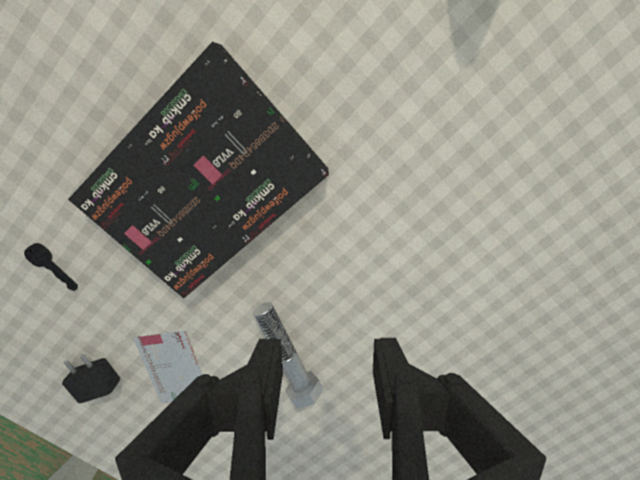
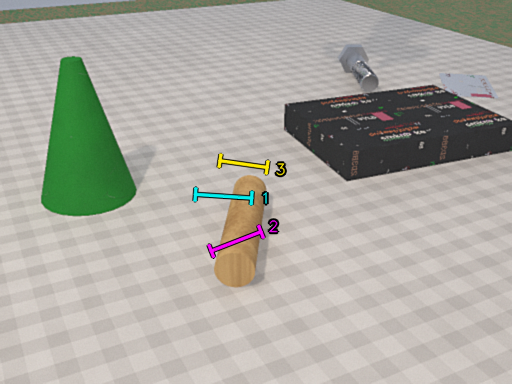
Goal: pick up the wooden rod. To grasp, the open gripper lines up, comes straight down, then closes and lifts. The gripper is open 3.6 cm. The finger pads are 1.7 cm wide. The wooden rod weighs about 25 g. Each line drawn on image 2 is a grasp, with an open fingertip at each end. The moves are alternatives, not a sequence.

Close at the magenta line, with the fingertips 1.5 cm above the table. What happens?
A finger hits the wooden rod on the way in.

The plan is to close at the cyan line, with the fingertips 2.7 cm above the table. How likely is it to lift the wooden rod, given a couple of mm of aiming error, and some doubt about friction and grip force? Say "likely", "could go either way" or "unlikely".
unlikely
